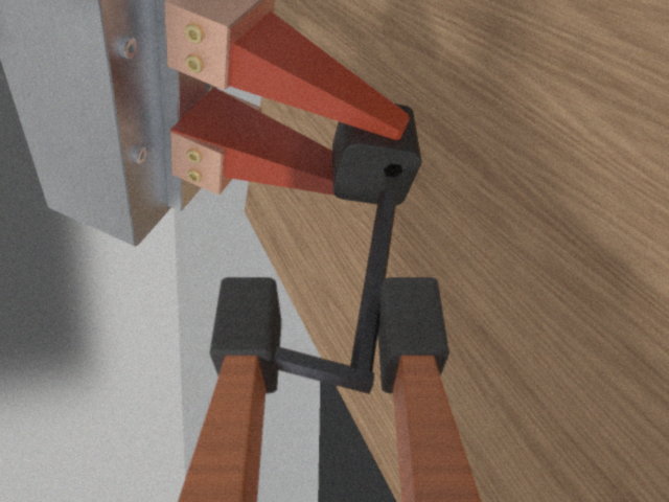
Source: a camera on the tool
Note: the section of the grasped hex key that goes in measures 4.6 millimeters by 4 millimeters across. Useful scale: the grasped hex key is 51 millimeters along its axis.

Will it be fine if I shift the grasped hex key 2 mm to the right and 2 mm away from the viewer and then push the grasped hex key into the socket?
No. Tilt the grasped hex key's rear end 11° to the right, pivoting on its tip. Then make that move, and slide it straight in.
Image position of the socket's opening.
(393, 170)
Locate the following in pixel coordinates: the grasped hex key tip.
(388, 194)
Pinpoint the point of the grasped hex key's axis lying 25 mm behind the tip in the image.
(375, 278)
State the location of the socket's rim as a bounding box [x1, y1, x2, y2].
[383, 163, 403, 177]
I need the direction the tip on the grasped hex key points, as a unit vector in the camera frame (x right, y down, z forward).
[0.18, -0.79, 0.59]
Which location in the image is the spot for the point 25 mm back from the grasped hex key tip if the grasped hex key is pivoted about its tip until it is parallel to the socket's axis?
(396, 277)
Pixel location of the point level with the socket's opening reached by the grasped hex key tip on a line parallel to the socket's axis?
(385, 166)
